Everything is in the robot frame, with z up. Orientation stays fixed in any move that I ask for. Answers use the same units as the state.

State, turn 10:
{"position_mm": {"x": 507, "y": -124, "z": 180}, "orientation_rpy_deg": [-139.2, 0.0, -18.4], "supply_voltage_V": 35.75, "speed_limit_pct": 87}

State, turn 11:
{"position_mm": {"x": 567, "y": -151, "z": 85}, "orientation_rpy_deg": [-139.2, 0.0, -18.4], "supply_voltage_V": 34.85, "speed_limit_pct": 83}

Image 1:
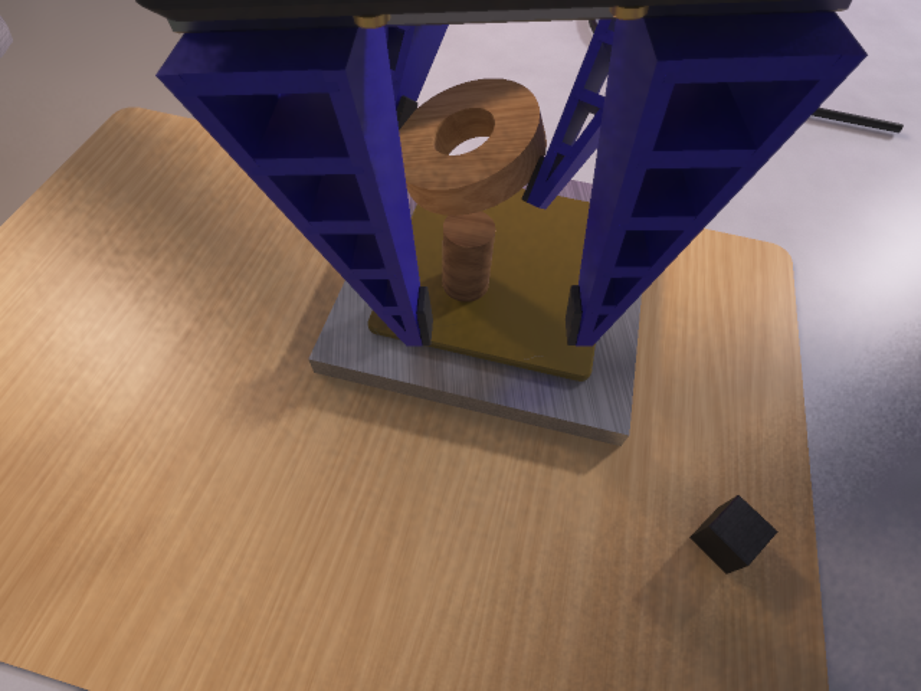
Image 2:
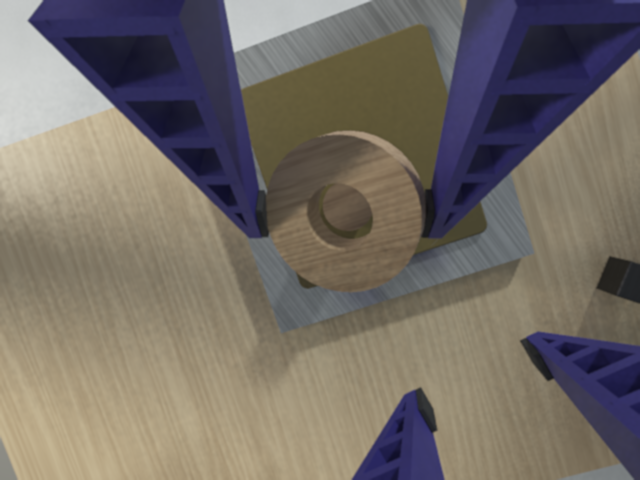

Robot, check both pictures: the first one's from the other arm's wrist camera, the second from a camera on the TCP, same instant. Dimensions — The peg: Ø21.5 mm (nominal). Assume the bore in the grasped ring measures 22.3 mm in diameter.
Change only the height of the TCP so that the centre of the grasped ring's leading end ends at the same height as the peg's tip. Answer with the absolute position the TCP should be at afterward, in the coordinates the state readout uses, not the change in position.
{"x": 567, "y": -151, "z": 51}
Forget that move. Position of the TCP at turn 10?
{"x": 507, "y": -124, "z": 180}
